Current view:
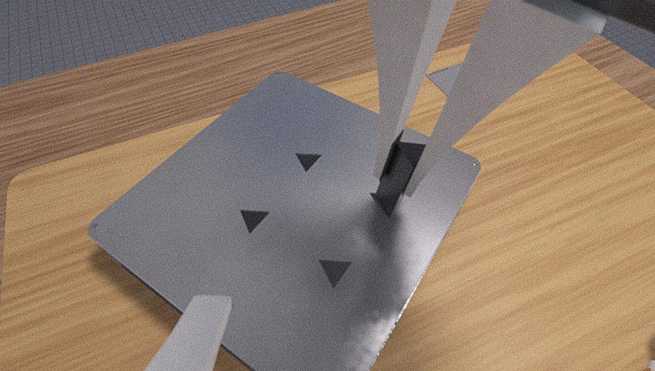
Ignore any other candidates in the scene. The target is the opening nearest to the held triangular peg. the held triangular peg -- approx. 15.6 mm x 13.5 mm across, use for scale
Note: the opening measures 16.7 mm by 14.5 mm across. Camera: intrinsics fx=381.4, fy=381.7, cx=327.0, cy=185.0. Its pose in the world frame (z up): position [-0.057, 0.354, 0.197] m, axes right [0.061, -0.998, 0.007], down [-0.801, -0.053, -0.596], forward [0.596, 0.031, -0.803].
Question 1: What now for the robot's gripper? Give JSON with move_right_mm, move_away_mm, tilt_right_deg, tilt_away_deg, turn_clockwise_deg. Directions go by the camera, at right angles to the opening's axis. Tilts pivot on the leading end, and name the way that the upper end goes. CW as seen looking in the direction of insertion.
{"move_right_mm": -2.9, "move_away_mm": 2.7, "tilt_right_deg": -5, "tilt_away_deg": 2, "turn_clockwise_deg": 0}

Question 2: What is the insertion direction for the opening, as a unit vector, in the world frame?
[0.00, 0.00, -1.00]

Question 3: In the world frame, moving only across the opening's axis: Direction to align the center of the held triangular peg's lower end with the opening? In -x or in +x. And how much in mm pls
+x, 3.3 mm

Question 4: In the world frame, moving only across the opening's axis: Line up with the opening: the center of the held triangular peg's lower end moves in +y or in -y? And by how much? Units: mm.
+y, 2.3 mm

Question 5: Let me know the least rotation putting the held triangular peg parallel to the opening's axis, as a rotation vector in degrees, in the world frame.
[-5, 3, 0]
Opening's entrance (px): (384, 200)
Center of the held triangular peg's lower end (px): (388, 204)
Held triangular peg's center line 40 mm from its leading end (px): (408, 160)
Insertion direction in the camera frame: [-0.01, 0.60, 0.80]
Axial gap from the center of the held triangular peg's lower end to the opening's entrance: 1.1 mm
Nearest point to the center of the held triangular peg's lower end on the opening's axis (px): (384, 199)
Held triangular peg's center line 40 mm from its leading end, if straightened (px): (400, 156)
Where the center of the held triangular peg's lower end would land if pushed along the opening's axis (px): (388, 205)
